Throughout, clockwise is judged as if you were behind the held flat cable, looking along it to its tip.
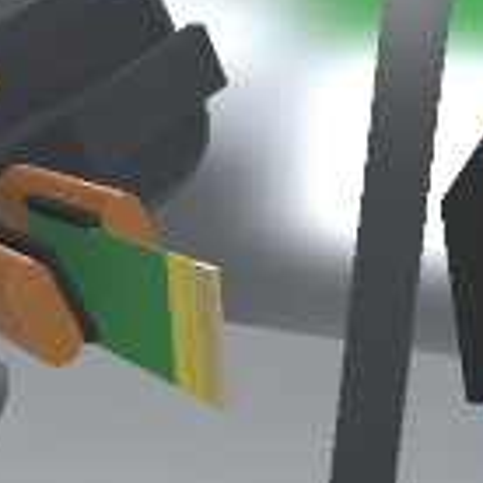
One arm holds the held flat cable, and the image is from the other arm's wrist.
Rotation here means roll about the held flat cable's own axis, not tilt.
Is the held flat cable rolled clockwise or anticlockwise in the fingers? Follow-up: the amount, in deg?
Anticlockwise, 23 degrees
